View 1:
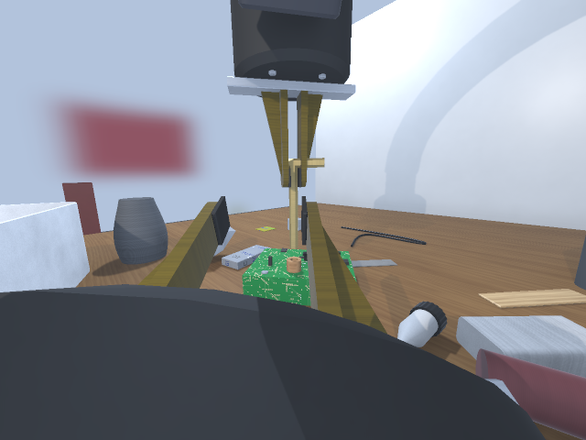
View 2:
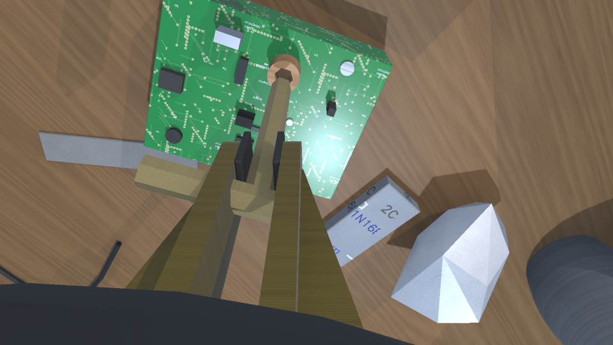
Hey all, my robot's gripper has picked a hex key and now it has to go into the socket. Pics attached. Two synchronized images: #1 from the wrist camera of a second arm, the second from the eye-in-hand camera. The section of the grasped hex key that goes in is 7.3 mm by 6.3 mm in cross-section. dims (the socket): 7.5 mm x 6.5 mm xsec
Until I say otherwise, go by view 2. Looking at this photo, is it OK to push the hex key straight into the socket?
Yes. It's lined up and straight, so push it straight in.
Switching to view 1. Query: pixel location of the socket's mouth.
(293, 259)
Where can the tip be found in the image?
(293, 248)
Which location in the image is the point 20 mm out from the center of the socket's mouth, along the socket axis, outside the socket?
(293, 237)
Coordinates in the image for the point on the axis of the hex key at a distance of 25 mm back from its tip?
(293, 219)
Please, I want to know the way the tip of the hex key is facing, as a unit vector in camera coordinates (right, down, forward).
[0.01, 0.98, 0.18]
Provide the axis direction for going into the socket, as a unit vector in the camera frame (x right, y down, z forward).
[0.01, 0.98, 0.19]
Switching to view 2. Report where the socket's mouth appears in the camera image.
(283, 77)
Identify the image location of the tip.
(281, 86)
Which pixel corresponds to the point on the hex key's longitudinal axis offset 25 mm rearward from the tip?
(275, 114)
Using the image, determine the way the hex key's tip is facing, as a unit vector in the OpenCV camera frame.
[0.00, -0.55, 0.84]
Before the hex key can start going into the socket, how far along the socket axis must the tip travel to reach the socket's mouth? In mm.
9.9 mm
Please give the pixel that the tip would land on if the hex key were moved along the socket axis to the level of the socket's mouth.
(283, 77)
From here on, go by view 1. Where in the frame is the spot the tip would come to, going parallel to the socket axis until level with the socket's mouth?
(294, 259)
